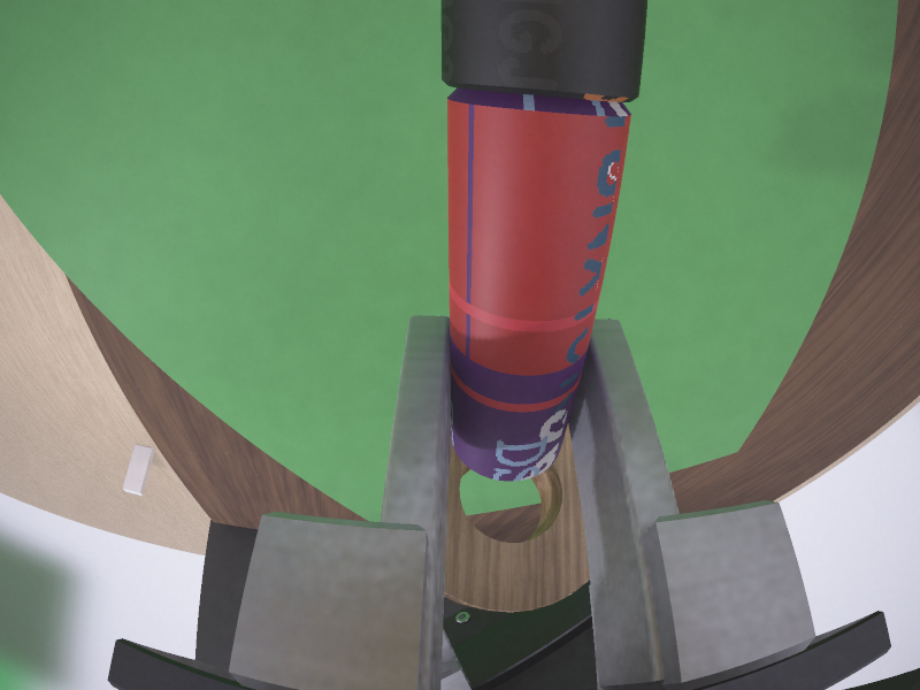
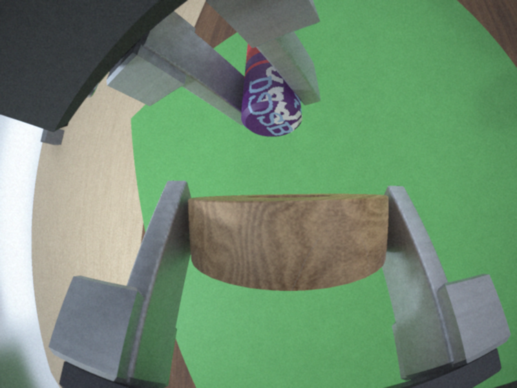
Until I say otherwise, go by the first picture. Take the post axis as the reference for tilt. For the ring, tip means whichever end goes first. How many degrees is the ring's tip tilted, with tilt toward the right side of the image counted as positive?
10.6°
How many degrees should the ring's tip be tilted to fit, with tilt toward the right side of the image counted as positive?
-10.6°
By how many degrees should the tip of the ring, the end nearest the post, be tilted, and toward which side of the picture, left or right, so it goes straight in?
10.6° to the left
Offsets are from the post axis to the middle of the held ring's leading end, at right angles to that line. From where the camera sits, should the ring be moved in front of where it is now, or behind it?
in front
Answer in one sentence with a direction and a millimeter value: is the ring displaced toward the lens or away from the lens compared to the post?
It is displaced 4.2 mm away from the lens.
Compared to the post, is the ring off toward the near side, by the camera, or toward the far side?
Toward the far side, 4.2 mm.
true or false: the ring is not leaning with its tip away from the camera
true
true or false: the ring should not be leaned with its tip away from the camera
false
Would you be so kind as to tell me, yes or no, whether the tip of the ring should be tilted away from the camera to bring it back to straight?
Yes
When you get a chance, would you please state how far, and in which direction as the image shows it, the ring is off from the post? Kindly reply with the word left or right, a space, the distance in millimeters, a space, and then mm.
right 2.9 mm
